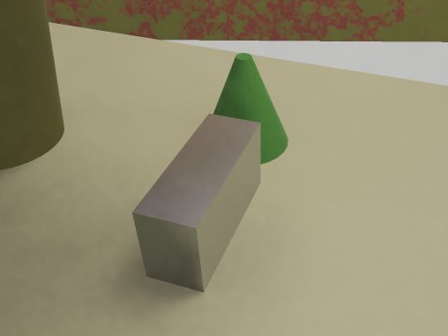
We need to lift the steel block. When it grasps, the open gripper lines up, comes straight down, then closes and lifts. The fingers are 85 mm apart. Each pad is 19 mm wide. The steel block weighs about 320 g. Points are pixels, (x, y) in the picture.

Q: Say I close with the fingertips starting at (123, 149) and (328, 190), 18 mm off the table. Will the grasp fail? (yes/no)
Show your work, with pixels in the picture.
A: Way in: clear.
The fingers overlap it by 13 mm from their tips.
Width at the pads: 21 mm
Once gripped, the pads press on it head-on.
Weight: about 320 g
Center of mass: (206, 195), 13 mm horizontally from the middle of where it's gripped
The pads can hold that.
Answer: no
